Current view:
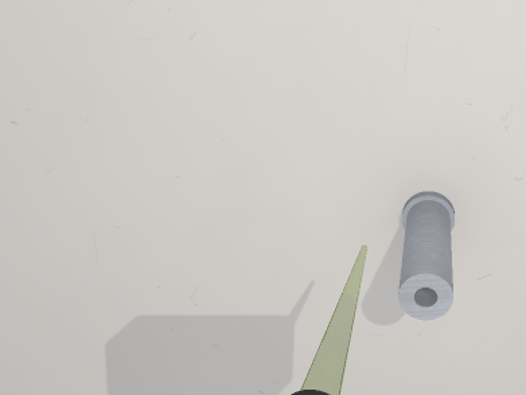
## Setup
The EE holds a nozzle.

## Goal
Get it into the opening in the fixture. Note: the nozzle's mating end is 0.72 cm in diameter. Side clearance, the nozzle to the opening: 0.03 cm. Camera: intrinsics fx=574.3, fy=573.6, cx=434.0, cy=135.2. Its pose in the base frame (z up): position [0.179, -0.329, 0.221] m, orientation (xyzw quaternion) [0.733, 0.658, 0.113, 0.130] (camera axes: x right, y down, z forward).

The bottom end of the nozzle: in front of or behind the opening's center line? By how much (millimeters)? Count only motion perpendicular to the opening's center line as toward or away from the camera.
in front, 38.3 mm
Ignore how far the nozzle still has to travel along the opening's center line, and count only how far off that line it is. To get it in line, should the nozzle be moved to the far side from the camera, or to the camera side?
To the far side from the camera, 38.3 mm.
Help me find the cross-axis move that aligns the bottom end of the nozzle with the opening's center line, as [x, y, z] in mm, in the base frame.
[41.6, 10.0, 0.0]
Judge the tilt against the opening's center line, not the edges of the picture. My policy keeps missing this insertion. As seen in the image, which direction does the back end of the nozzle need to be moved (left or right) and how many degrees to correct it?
Right, 2 degrees
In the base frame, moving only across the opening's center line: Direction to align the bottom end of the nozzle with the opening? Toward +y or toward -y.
+y
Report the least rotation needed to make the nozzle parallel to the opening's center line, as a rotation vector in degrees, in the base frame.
[-2, 1, 0]
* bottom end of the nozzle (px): [364, 247]
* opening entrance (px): [425, 297]
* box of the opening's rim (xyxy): [414, 287, 437, 307]
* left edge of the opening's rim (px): [414, 296]
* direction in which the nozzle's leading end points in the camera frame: [0.04, -0.32, 0.95]
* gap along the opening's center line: 35.3 mm
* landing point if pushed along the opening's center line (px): [378, 187]
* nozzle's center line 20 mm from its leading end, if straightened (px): [353, 294]
